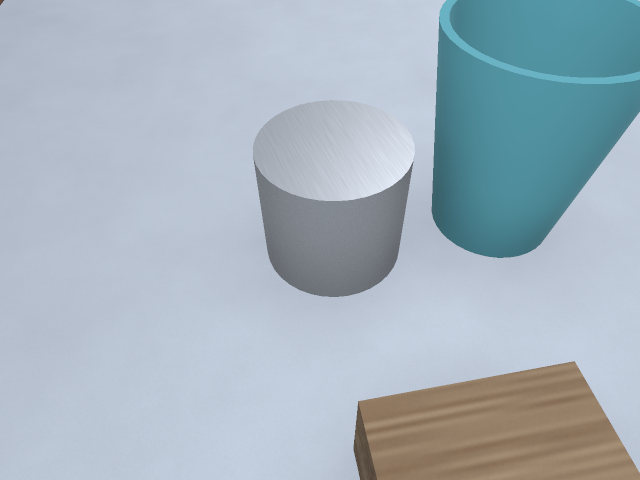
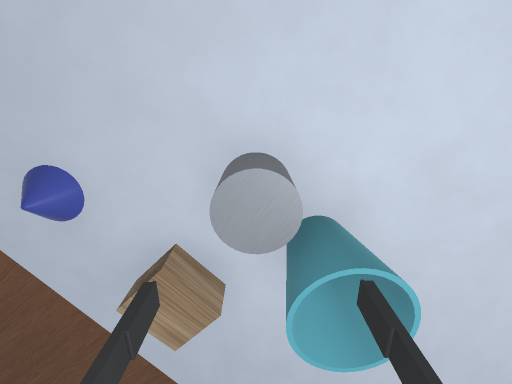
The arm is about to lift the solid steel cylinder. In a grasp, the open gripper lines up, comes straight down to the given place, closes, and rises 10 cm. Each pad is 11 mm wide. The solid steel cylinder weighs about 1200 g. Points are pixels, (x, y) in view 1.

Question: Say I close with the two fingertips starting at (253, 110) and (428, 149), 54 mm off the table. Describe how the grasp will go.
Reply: A finger hits the cup on the way in.
